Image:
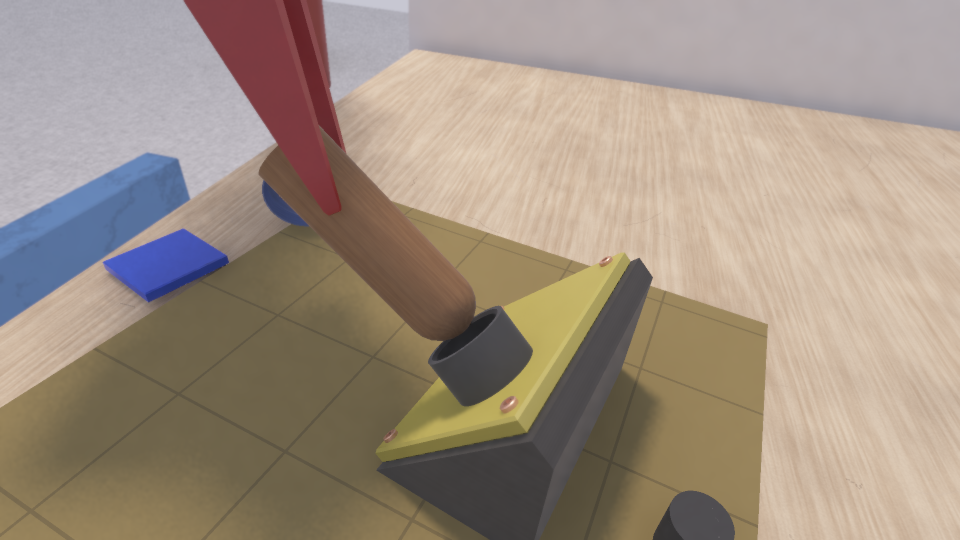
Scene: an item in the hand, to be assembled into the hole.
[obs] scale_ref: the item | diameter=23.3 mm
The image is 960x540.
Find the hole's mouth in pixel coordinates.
[464, 334]
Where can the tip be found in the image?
[464, 329]
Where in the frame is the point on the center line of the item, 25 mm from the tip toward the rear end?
[409, 273]
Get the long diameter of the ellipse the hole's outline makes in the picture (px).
75
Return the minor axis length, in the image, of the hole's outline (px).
16
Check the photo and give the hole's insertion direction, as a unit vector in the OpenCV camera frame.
[0.59, 0.79, 0.14]
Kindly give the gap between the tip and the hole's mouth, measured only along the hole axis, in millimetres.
0.4
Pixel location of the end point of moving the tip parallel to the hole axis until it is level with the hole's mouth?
[465, 330]
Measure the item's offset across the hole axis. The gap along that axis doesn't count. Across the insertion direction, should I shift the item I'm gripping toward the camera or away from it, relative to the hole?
I should shift it toward the camera.
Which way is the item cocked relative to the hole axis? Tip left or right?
Right
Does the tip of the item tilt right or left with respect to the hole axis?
Right
